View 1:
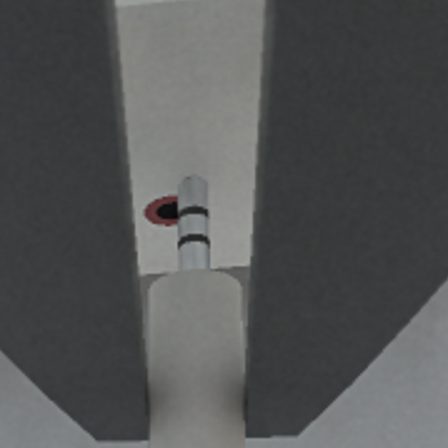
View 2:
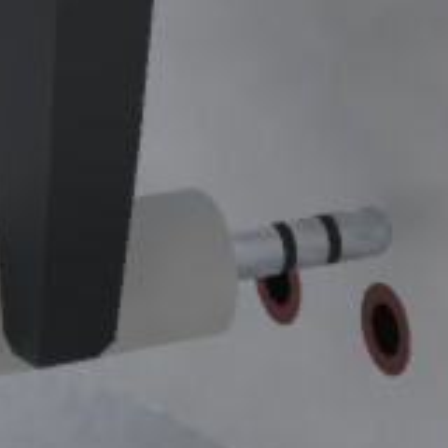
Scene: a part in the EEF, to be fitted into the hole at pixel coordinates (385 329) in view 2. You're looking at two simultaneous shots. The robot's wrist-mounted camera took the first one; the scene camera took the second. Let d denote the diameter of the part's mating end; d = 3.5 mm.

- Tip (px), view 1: (192, 181)
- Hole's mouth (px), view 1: (172, 210)
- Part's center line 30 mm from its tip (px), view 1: (196, 423)
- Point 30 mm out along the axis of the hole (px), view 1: (188, 441)
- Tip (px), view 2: (382, 229)
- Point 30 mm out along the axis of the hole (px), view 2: (11, 408)
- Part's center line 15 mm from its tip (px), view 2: (191, 263)
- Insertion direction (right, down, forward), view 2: [0.85, -0.19, 0.50]
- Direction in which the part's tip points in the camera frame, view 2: [0.87, -0.17, 0.46]
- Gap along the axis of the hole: 1 mm
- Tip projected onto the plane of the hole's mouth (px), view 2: (399, 225)
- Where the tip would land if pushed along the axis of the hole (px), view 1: (192, 170)
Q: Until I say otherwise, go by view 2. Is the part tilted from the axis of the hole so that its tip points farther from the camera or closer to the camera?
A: Closer
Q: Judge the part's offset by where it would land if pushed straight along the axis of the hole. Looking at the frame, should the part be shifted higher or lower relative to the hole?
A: Lower
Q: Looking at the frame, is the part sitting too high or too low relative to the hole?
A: Too high
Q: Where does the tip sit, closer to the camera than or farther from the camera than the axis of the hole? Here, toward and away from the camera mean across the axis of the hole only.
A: Closer
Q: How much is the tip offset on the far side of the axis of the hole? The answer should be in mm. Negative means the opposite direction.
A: -5
